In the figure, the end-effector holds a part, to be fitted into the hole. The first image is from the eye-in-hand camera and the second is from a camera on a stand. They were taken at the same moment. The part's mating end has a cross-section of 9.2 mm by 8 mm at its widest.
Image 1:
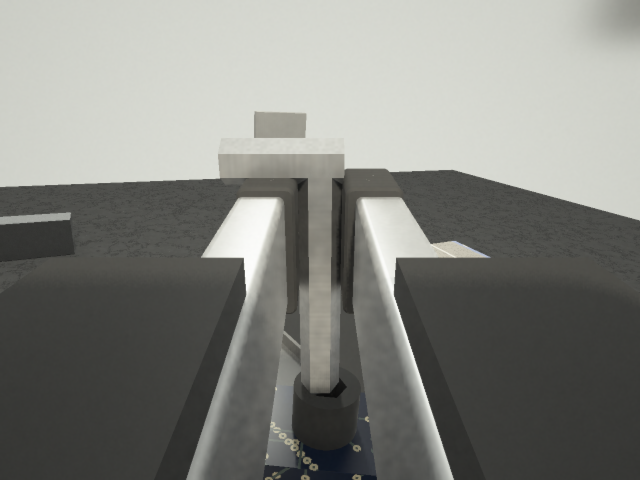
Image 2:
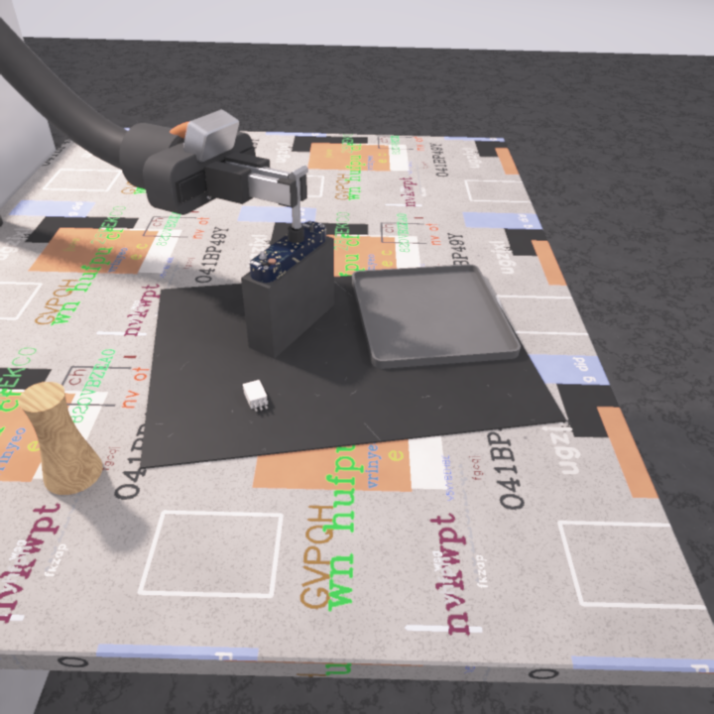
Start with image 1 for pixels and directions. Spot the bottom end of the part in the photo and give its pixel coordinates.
[320, 383]
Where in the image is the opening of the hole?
[327, 385]
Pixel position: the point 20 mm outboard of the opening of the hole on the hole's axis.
[333, 313]
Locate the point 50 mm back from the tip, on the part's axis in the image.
[320, 183]
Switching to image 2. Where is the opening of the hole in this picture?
[295, 228]
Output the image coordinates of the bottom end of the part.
[296, 227]
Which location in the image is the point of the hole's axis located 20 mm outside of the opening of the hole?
[295, 210]
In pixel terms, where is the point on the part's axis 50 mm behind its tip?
[294, 179]
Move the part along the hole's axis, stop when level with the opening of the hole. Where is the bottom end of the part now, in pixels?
[296, 227]
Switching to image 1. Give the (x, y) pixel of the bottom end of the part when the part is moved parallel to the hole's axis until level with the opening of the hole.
[319, 384]
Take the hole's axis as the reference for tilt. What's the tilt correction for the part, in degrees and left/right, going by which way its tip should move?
3° left
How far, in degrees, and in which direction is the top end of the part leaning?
3° to the left
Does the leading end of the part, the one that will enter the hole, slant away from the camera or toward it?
away
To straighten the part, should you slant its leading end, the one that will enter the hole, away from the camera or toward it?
toward
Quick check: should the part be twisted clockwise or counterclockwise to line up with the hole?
clockwise
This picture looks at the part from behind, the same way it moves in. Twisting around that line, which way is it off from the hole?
Counterclockwise.
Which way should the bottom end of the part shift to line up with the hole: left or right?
right
